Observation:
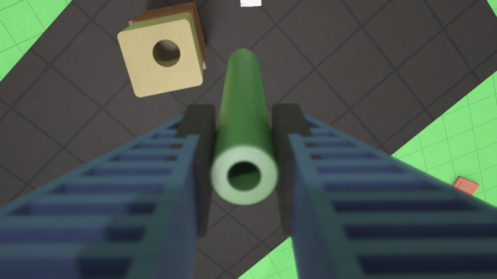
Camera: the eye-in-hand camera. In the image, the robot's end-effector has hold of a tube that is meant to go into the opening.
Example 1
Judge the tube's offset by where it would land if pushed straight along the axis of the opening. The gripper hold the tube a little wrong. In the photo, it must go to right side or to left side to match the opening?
Left side
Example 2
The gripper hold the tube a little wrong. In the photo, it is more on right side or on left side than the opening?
Right side
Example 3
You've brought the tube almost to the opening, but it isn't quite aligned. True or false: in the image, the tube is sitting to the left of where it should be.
False
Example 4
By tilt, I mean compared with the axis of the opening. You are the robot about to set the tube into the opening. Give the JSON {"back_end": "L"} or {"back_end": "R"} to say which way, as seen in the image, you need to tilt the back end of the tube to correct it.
{"back_end": "R"}
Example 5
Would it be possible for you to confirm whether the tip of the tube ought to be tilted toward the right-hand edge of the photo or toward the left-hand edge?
It ought to be tilted toward the left-hand edge.
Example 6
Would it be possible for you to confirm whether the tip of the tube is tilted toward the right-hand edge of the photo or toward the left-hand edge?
It is tilted toward the right-hand edge.
